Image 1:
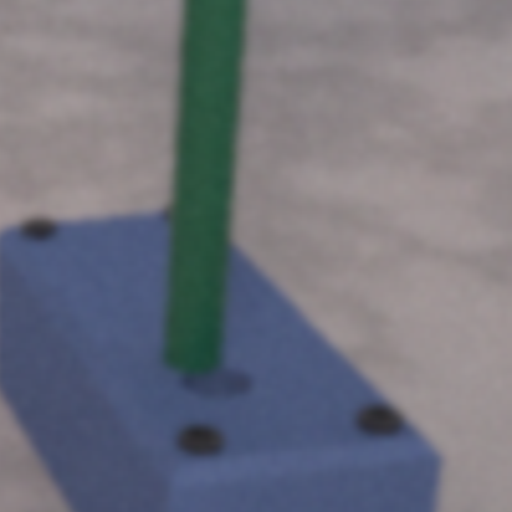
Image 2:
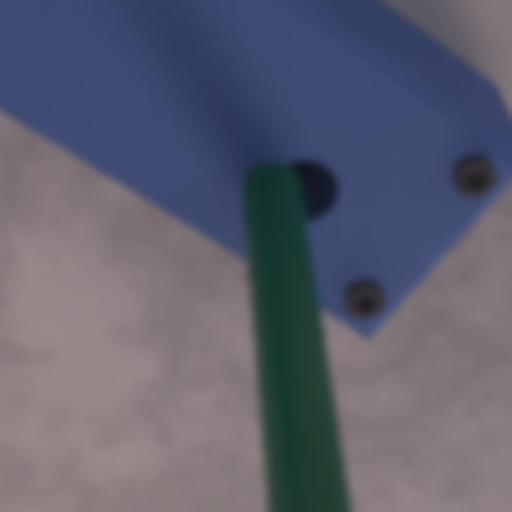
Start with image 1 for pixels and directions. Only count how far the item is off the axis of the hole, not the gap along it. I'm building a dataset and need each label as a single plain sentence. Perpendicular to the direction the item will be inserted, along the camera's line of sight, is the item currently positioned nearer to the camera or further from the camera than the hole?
It is positioned further from the camera.

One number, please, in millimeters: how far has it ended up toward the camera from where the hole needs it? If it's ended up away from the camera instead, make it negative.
-3.1 mm

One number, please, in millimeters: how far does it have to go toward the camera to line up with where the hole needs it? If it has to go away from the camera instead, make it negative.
+3.1 mm

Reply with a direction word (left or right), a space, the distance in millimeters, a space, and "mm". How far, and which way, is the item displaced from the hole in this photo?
left 3.0 mm

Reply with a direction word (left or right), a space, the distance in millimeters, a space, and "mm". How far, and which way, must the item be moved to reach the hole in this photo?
right 3.0 mm
